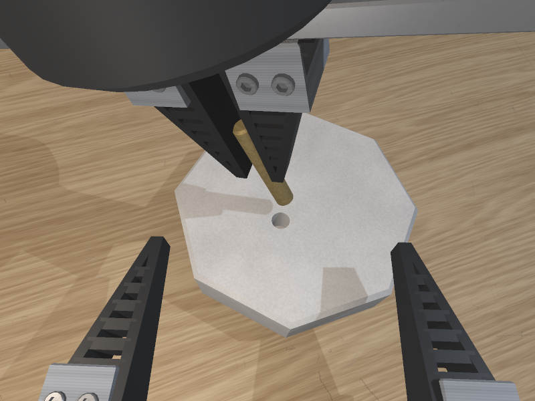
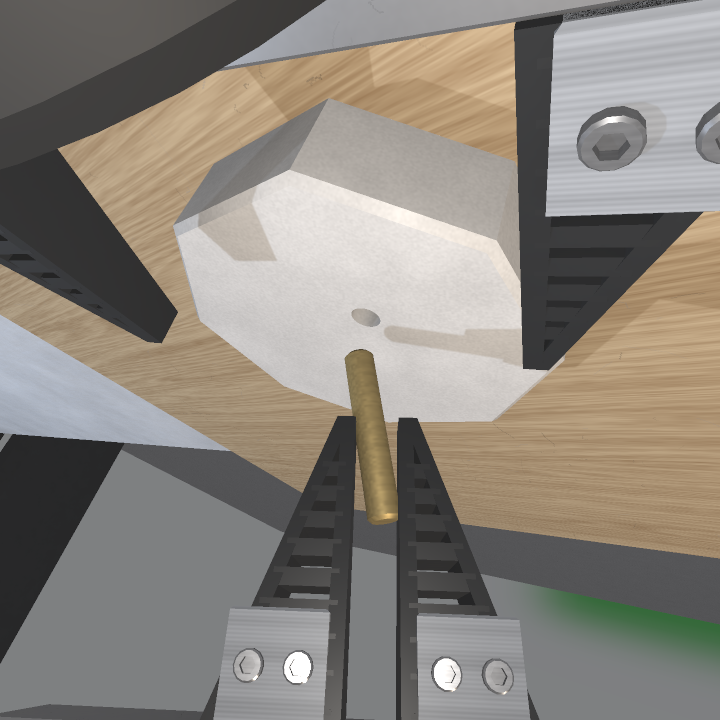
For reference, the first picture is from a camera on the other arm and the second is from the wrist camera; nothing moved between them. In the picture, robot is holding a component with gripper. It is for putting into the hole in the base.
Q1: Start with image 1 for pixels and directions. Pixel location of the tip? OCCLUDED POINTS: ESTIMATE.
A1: (285,199)
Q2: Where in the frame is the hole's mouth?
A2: (280,220)
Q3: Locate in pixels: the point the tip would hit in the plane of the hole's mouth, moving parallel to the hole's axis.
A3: (284,207)
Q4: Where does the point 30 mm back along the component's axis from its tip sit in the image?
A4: (254,147)
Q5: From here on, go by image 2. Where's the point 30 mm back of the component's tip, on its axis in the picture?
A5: (377,474)
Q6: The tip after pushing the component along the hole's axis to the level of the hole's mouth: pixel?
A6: (366,331)
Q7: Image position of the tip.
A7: (358,354)
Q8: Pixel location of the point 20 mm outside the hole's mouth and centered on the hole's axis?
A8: (340,388)
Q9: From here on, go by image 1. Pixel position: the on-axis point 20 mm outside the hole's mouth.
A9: (284,195)
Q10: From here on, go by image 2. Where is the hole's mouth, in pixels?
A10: (365,317)
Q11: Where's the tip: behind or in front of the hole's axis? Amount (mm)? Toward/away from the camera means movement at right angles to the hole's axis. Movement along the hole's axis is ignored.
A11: Behind, 6 mm
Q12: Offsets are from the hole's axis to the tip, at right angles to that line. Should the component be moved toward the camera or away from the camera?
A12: toward the camera
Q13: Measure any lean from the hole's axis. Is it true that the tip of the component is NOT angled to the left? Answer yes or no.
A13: no
